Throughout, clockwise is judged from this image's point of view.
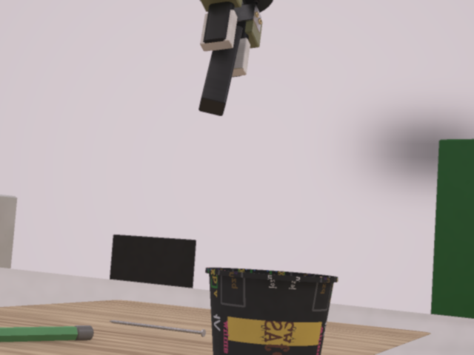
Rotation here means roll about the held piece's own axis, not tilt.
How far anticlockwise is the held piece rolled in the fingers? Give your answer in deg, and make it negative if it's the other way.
-28
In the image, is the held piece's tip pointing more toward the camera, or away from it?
Toward
